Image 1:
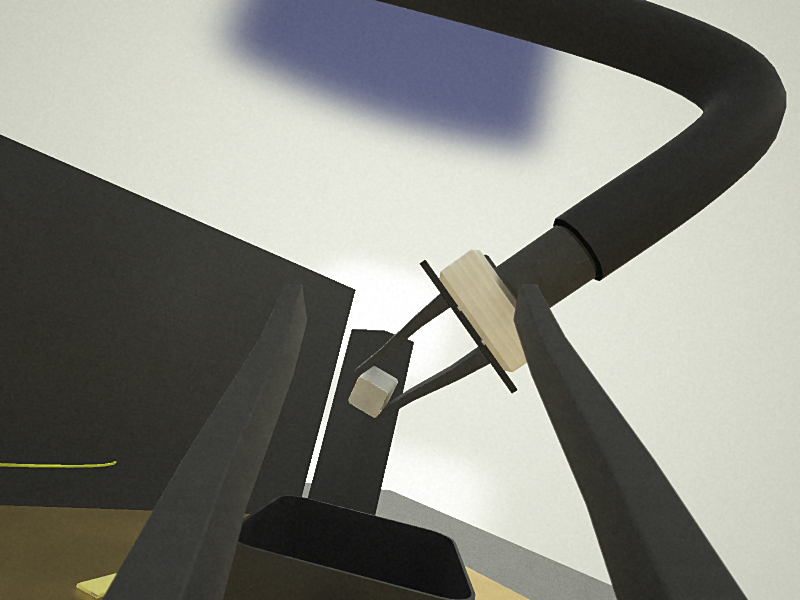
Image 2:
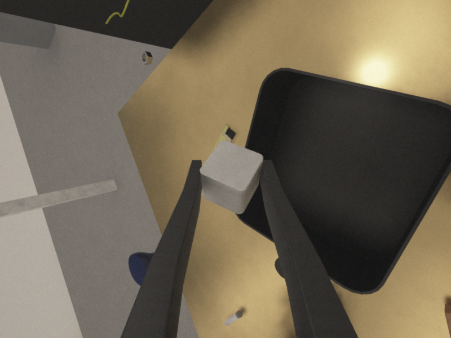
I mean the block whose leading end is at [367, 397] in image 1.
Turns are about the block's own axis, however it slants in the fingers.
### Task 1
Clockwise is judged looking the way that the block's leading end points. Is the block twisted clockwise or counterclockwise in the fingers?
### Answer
Clockwise
